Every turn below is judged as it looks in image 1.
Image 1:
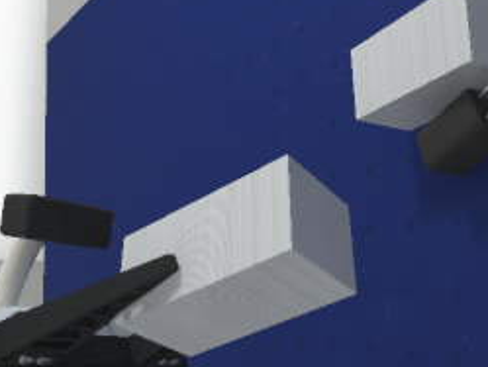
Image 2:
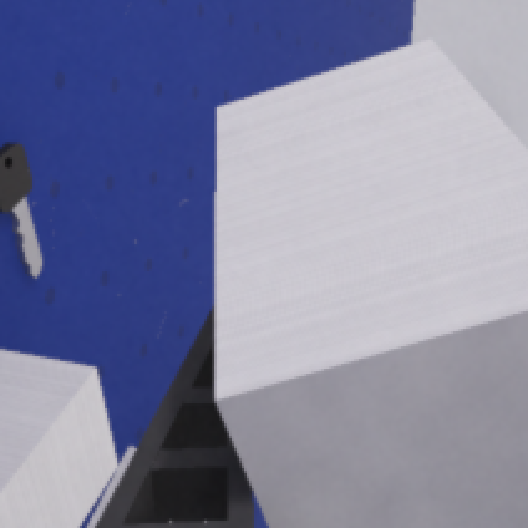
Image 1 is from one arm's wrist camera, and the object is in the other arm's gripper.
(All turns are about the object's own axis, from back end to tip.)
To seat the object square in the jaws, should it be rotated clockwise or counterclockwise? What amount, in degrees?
Counterclockwise, 17°
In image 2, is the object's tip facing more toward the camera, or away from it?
Away
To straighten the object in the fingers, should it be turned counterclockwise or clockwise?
Counterclockwise
